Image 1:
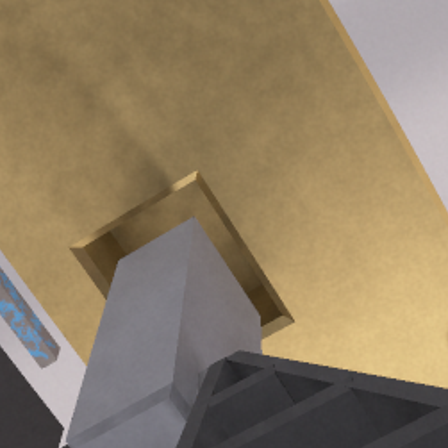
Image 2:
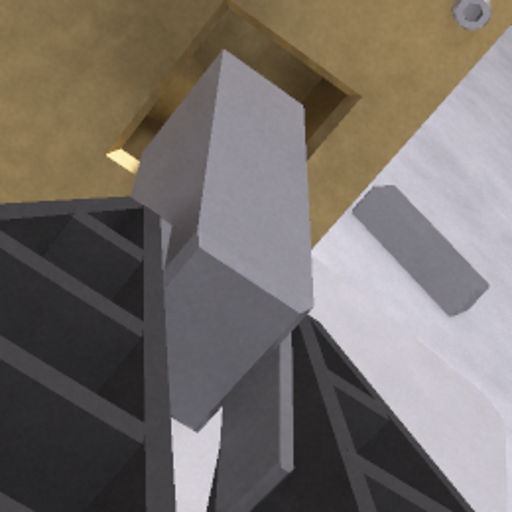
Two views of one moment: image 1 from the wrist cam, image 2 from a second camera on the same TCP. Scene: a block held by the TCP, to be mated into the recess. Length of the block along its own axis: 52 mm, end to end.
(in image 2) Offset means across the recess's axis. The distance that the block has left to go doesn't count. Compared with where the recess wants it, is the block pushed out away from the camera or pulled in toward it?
Pulled in
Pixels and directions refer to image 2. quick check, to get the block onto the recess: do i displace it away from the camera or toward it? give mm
away from the camera, 0.7 mm
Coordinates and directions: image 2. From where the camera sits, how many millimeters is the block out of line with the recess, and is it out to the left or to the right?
1.3 mm, to the left
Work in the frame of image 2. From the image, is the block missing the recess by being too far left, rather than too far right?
Yes
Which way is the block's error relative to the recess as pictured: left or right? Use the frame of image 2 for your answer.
Left
